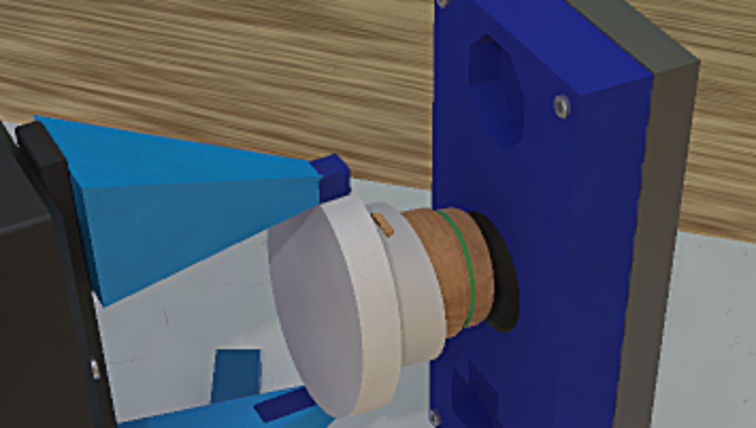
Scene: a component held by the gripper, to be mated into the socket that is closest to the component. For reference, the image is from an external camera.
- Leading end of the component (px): (466, 265)
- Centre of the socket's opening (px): (488, 272)
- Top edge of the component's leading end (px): (453, 210)
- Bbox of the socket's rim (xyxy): [459, 213, 518, 329]
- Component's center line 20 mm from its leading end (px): (394, 282)
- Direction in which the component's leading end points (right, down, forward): [0.91, -0.24, 0.35]
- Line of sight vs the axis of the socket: 66°
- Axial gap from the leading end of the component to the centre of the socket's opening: 0.7 cm
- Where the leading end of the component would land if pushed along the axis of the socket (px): (490, 257)
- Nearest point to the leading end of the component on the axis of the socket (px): (464, 279)
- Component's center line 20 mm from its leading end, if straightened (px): (395, 288)
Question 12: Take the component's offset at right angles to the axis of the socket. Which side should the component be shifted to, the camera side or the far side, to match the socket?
The far side, 4 mm.
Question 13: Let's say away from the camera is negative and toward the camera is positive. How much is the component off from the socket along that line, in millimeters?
+4 mm
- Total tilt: 4°
